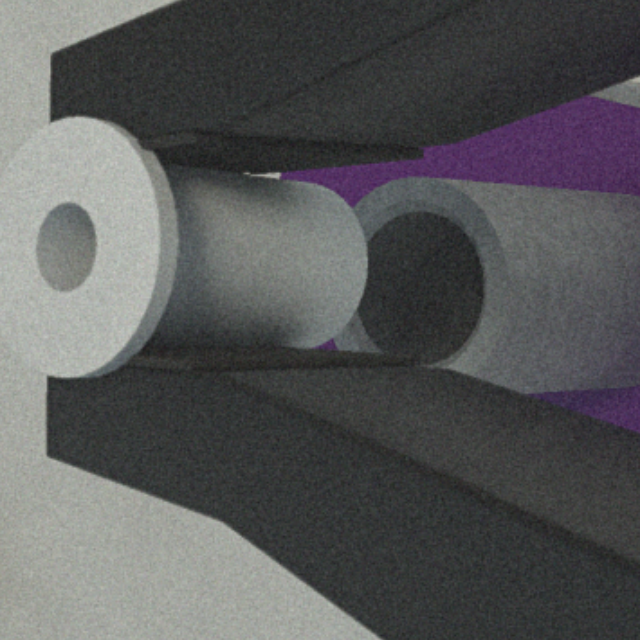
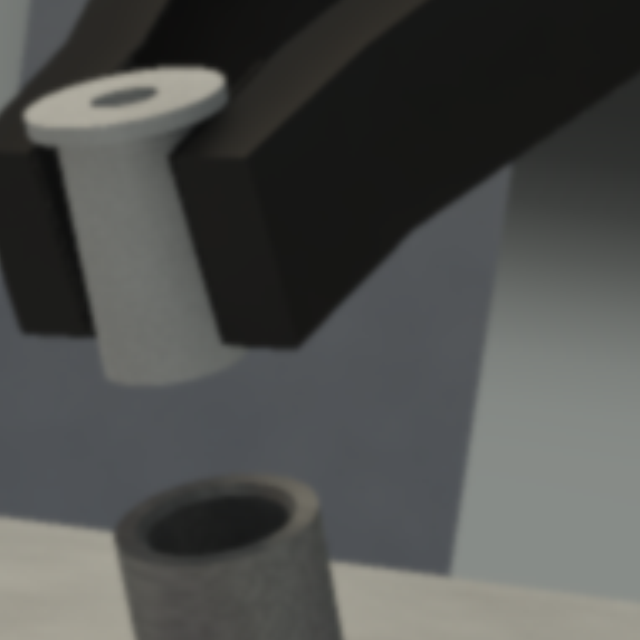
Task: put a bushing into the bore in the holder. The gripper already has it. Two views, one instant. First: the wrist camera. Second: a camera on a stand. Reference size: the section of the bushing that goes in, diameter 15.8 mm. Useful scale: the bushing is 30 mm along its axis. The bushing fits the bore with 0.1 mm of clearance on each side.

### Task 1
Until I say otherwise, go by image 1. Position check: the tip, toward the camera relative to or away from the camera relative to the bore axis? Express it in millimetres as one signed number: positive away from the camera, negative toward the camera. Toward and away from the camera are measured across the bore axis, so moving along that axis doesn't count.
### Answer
-1.3

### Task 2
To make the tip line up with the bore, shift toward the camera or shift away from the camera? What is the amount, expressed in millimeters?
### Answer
Away, 1.3 mm

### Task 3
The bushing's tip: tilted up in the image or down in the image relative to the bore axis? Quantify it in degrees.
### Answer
Down, 2°

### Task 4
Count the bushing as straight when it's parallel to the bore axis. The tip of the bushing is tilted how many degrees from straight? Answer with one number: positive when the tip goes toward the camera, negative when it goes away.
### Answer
-2°

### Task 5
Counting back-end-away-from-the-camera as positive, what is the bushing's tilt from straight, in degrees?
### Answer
-2 degrees
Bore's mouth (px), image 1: [410, 288]
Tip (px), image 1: [298, 266]
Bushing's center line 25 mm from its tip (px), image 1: [105, 250]
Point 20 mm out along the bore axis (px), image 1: [276, 287]
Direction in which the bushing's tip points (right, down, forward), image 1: [0.77, 0.04, 0.63]
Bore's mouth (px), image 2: [216, 518]
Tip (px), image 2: [176, 359]
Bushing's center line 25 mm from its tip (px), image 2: [132, 138]
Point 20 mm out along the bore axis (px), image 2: [183, 352]
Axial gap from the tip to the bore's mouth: 18.5 mm
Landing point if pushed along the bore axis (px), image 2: [206, 512]
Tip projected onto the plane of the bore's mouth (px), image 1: [421, 269]

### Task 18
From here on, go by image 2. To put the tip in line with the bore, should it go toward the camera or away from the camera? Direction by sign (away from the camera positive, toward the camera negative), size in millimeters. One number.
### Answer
-2.2

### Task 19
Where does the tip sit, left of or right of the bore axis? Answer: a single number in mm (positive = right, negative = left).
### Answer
-0.9

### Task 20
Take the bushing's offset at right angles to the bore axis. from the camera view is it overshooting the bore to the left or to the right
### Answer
to the left

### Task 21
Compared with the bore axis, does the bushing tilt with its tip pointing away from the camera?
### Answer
No
